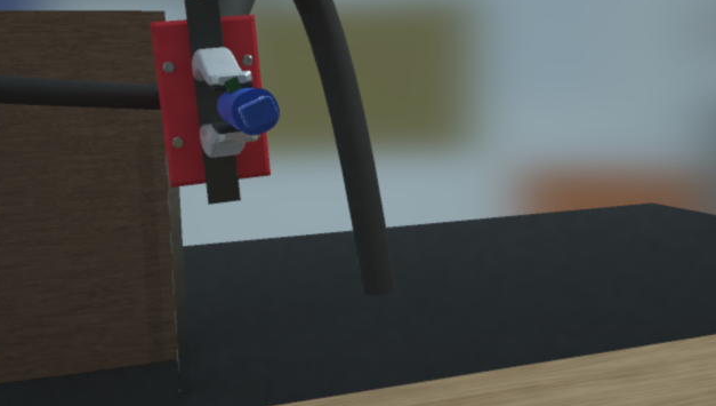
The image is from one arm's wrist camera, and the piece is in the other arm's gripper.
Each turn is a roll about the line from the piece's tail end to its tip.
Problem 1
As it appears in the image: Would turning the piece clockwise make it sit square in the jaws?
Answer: Yes
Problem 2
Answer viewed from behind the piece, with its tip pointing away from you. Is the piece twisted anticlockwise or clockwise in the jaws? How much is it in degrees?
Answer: 19° clockwise
